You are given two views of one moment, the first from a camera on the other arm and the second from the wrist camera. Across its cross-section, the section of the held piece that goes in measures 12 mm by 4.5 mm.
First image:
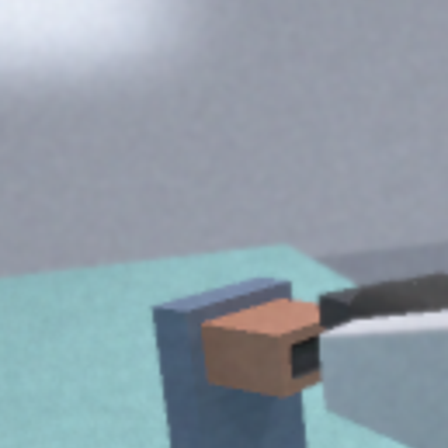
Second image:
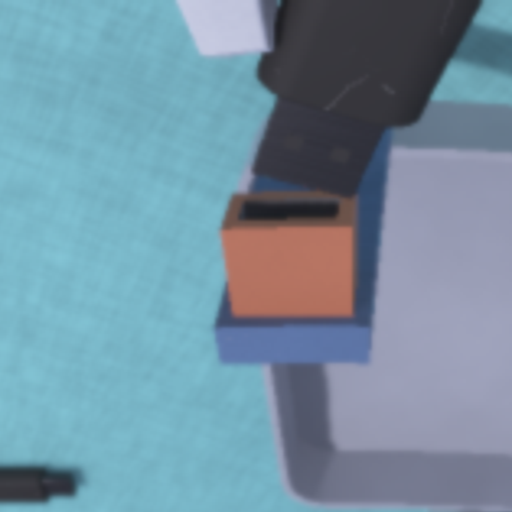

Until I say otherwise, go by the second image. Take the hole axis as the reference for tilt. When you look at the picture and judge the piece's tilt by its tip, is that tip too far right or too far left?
The tip is too far left.
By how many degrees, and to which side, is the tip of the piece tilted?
19° to the left
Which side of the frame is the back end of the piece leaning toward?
Right
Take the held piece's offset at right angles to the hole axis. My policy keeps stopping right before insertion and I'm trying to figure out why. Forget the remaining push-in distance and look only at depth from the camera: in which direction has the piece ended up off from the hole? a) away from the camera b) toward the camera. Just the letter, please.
b
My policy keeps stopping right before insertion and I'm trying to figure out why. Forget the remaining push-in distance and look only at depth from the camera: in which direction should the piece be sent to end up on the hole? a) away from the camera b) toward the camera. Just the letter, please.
a
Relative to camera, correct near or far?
Far
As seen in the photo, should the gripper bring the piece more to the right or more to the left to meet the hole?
It should bring it more to the left.
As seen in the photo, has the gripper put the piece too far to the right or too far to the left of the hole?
It has put it too far to the right.
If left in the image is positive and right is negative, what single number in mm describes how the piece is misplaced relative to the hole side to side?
-2 mm
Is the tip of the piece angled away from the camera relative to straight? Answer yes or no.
yes
